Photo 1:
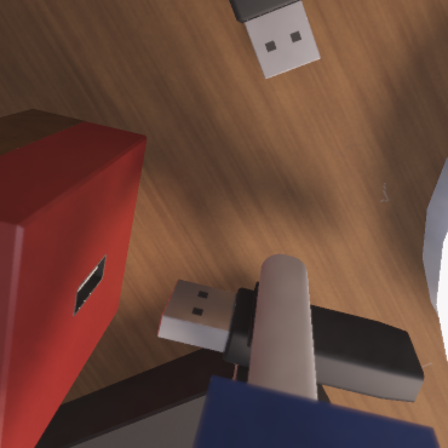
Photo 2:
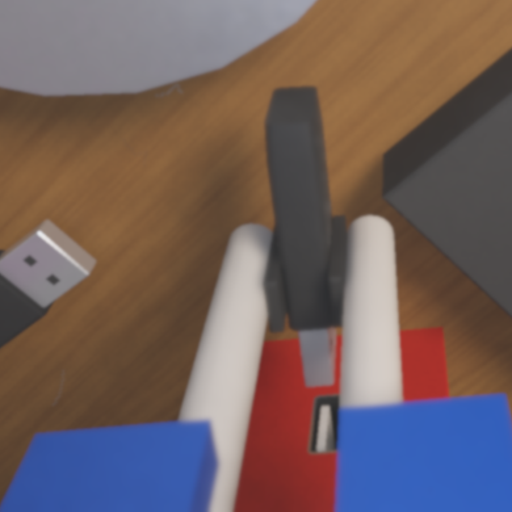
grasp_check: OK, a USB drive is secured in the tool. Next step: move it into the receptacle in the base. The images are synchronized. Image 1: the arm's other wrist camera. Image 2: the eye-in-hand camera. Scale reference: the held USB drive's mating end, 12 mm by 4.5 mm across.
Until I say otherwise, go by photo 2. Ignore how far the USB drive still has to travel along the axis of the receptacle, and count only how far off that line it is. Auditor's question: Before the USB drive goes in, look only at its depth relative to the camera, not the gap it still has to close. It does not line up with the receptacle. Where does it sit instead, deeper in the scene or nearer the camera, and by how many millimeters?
Nearer the camera, 1.0 mm
